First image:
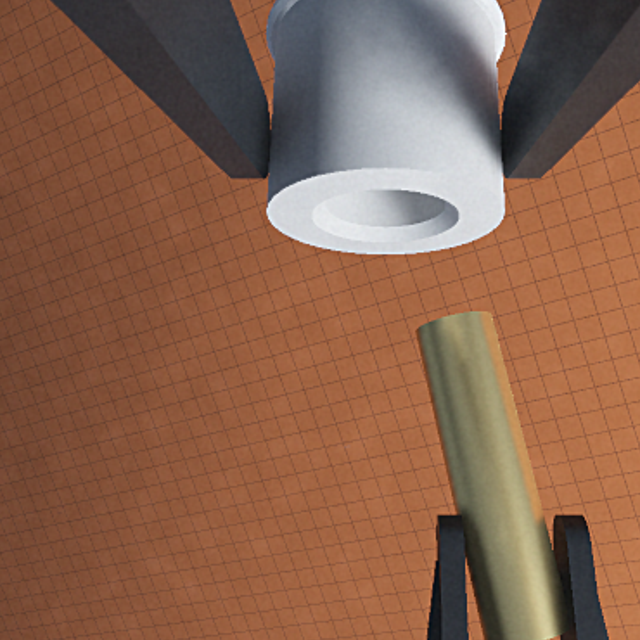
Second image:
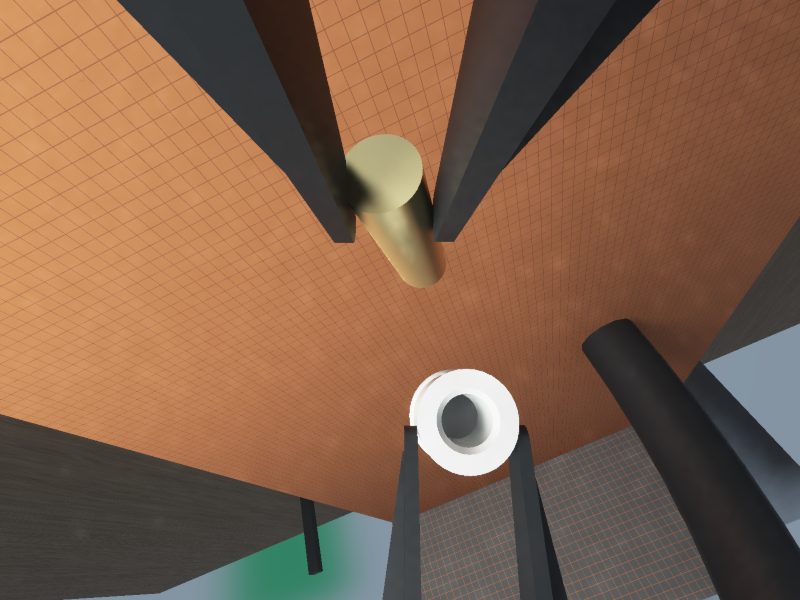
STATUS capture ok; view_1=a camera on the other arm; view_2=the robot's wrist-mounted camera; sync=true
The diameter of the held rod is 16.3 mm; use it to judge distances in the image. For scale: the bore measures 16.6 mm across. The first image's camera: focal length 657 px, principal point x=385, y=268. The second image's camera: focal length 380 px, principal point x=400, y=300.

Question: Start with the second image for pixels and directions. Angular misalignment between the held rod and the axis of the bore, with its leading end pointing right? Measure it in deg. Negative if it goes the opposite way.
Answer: +12

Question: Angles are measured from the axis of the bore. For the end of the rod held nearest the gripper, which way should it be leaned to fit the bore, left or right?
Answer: right

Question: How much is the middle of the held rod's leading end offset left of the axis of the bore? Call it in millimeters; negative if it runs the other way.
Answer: +14.3

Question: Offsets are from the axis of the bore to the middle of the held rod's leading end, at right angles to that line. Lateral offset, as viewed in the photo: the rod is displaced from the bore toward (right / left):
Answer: Left

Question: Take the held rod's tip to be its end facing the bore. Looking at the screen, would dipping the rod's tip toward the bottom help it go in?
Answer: Yes

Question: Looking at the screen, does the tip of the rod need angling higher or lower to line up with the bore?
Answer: Lower

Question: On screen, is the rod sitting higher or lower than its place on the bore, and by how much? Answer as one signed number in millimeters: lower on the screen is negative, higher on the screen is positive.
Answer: +50.6 mm

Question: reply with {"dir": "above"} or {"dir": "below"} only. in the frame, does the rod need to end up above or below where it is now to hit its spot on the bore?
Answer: {"dir": "below"}

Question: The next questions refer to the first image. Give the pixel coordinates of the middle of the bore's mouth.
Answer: x=385, y=218

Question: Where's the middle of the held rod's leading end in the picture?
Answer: x=453, y=323

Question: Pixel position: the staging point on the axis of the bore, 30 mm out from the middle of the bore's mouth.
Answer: x=385, y=444

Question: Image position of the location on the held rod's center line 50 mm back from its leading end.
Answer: x=515, y=579

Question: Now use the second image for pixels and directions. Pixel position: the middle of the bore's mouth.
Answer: x=468, y=420

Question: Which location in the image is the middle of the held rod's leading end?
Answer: x=421, y=264

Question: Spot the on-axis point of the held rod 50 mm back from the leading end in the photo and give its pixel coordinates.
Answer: x=389, y=195

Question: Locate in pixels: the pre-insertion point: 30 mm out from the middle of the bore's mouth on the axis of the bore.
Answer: x=491, y=430

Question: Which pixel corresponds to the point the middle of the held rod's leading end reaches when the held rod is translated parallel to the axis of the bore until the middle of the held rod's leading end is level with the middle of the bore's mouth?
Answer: x=421, y=268

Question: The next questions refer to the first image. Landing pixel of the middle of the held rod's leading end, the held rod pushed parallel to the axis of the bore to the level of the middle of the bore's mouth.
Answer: x=452, y=304
